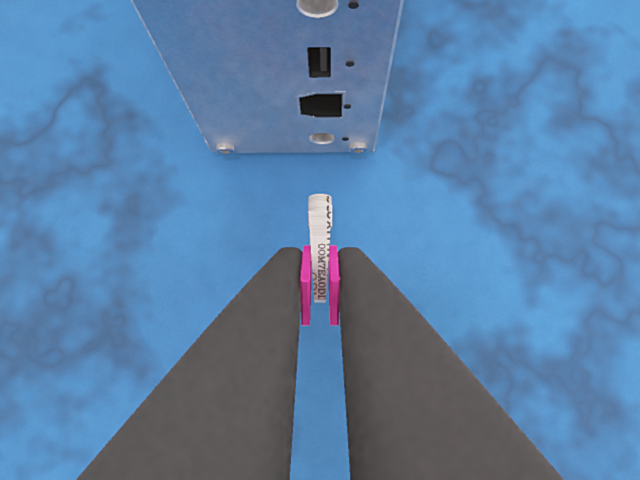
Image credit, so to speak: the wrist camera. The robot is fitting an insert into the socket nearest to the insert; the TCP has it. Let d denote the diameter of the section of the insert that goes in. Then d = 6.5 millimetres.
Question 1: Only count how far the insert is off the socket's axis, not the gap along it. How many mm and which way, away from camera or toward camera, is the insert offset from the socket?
3.3 mm toward the camera.

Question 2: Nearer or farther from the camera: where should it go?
farther

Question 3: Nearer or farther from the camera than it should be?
nearer

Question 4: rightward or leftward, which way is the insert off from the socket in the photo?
leftward

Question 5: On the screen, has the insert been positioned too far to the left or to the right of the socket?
It has been positioned too far to the left.
